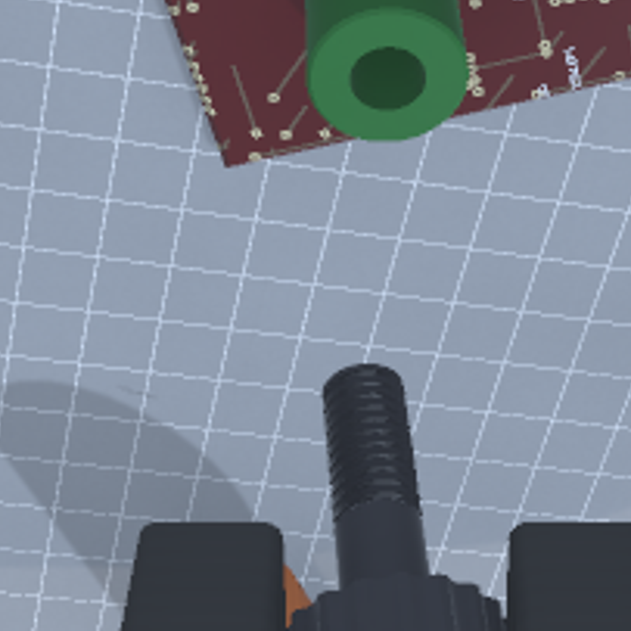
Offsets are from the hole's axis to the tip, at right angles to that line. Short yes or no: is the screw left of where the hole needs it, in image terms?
Yes
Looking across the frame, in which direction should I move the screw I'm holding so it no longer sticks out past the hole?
To the right.
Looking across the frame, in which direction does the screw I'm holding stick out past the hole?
To the left.
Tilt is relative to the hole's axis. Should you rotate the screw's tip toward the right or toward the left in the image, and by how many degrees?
Toward the right, 3°
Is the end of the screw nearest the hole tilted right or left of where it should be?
left
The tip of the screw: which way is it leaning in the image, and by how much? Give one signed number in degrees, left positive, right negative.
3°
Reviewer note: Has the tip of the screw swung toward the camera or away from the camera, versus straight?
The tip has swung 7° toward the camera.
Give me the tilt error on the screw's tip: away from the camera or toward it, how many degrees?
Toward the camera, 7°
